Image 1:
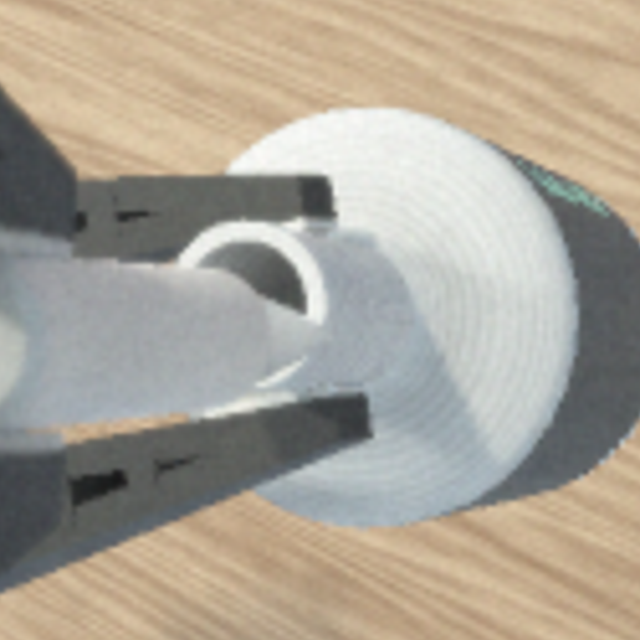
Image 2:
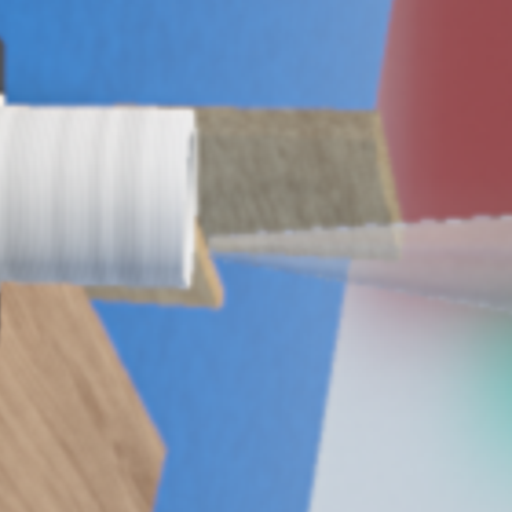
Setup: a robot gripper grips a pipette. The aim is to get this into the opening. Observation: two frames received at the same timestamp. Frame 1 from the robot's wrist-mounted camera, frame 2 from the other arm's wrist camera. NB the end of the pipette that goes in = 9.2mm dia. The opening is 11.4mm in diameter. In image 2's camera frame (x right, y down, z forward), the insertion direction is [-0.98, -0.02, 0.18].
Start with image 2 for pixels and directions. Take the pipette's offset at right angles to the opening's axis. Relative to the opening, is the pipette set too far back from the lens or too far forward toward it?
Too far back from the lens, 6.8 mm.
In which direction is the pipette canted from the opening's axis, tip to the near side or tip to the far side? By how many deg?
0°
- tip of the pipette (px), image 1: (321, 336)
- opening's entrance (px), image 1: (243, 304)
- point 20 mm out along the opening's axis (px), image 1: (164, 296)
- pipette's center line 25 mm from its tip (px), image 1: (229, 338)
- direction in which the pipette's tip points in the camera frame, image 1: [0.39, 0.00, 0.92]
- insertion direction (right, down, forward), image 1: [0.39, 0.02, 0.92]
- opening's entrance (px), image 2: (190, 198)
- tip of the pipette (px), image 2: (208, 247)
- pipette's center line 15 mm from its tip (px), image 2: (389, 257)
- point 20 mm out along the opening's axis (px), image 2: (443, 204)
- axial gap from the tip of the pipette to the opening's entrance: 1.3 mm
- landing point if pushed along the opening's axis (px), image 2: (193, 246)
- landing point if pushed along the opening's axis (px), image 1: (325, 337)
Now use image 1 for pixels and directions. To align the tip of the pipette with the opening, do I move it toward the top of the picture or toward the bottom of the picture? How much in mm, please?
up, 2.1 mm
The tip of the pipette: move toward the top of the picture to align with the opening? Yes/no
yes
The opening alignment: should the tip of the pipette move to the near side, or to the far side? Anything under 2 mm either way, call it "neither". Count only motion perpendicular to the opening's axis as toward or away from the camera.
far side
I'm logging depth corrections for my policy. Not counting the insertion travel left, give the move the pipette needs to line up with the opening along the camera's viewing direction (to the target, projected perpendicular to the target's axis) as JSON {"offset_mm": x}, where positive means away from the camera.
{"offset_mm": 7.6}
